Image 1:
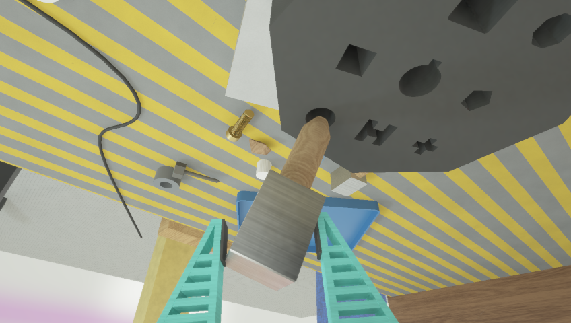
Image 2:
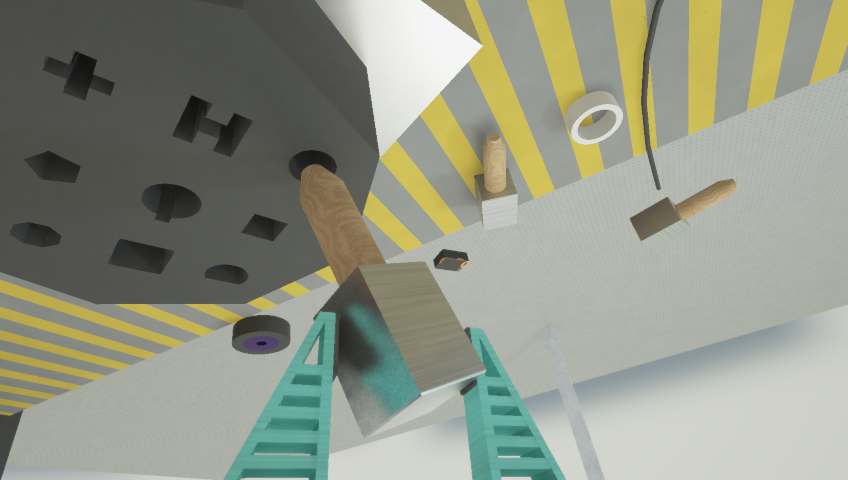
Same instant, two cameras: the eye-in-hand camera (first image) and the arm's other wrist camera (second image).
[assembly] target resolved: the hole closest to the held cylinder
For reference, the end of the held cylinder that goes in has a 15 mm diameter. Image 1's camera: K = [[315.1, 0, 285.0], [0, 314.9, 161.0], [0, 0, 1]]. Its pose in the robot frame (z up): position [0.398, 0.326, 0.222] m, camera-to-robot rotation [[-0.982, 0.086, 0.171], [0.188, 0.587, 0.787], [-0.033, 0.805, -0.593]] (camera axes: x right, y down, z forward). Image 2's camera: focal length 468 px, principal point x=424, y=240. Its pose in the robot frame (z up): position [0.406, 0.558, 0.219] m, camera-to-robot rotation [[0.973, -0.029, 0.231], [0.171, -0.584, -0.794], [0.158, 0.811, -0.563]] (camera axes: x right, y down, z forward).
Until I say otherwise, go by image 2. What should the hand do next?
Tilt the held cylinder's rear end 19 degrees to the left and 3 degrees nearer to the camera, pivoting on its tip. Then guide it straight in.
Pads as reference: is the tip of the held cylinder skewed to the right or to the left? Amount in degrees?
25 degrees left
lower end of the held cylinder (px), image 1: x=321, y=121
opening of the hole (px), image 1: x=320, y=118
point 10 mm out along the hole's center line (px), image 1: x=321, y=133
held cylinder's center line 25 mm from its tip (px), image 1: x=304, y=158
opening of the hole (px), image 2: x=312, y=167
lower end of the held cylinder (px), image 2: x=312, y=172
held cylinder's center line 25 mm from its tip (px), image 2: x=341, y=232
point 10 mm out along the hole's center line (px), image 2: x=313, y=190
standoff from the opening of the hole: 2.2 mm
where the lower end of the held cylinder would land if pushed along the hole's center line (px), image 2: x=312, y=167
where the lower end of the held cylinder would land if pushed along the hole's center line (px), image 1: x=320, y=118
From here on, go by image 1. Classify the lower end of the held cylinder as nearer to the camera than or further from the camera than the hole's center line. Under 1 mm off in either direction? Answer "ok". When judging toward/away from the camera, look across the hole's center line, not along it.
ok
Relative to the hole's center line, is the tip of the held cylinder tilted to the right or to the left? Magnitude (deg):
19 degrees right
